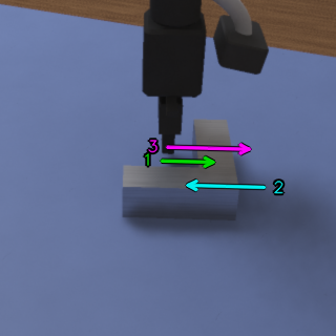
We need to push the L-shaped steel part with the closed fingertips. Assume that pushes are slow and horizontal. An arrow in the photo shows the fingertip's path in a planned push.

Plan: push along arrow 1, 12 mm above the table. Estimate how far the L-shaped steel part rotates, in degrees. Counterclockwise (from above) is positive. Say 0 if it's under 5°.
-16
